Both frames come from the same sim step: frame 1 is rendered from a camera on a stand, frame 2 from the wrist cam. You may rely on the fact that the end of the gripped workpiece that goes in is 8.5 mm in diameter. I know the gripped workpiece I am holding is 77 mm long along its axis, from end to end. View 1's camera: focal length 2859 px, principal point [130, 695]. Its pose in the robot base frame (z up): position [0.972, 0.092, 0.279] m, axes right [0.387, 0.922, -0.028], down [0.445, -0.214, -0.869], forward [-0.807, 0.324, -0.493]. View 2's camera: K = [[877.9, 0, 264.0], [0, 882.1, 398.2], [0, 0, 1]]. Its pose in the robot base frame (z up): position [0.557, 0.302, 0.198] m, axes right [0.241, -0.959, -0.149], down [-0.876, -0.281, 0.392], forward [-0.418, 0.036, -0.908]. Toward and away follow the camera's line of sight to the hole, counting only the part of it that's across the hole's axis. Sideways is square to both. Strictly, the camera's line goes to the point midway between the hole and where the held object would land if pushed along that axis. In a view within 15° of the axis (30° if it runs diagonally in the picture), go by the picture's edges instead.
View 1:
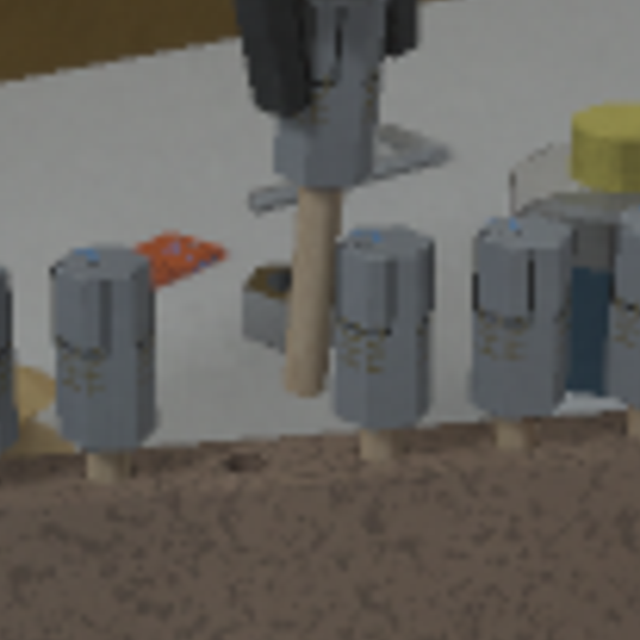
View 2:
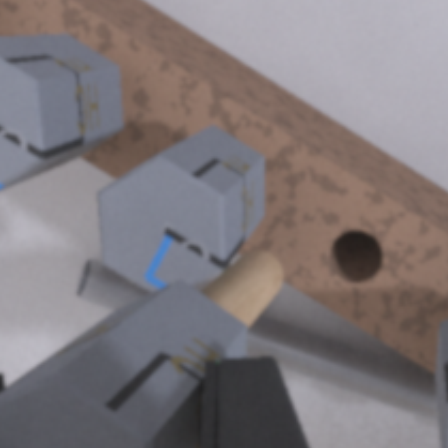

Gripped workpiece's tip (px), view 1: [304, 387]
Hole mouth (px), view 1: [246, 462]
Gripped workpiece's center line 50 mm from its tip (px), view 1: [325, 137]
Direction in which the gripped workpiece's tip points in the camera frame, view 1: [-0.05, 0.87, 0.49]
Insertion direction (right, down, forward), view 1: [0.03, 0.87, 0.49]
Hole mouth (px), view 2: [355, 257]
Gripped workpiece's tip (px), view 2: [258, 275]
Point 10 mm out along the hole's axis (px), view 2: [352, 272]
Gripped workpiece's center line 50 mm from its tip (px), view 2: [161, 374]
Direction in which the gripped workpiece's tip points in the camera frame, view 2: [0.21, -0.35, 0.91]
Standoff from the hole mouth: 10.7 mm
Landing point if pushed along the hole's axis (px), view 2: [267, 259]
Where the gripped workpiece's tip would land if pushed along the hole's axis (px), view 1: [304, 438]
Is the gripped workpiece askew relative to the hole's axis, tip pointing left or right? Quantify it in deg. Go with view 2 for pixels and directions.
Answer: Right, 4.3°
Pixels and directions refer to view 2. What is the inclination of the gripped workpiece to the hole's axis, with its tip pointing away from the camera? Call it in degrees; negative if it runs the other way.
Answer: 1.0
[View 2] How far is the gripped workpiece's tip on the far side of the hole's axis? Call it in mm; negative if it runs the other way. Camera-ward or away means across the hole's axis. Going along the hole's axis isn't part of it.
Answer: 6.4
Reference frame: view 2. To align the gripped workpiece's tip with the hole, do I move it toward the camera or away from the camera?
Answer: Toward
